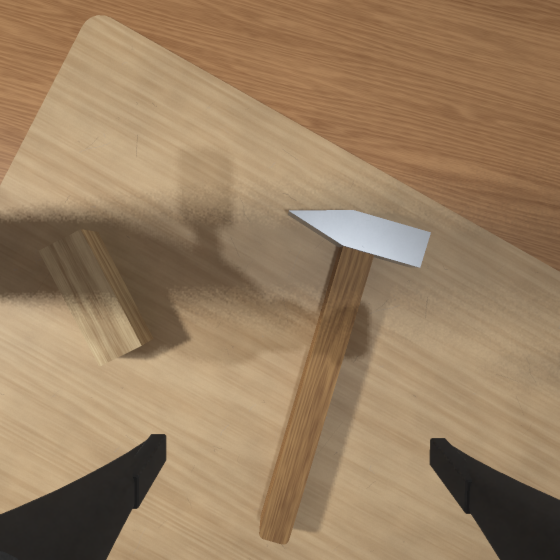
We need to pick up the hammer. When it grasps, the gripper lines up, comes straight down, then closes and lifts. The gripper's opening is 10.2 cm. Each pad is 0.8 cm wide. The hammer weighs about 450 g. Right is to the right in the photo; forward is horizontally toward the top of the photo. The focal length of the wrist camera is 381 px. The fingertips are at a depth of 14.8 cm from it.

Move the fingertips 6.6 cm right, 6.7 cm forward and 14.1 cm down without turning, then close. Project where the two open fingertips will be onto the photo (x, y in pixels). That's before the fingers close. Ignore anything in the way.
[310, 269] and [447, 271]

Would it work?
Yes
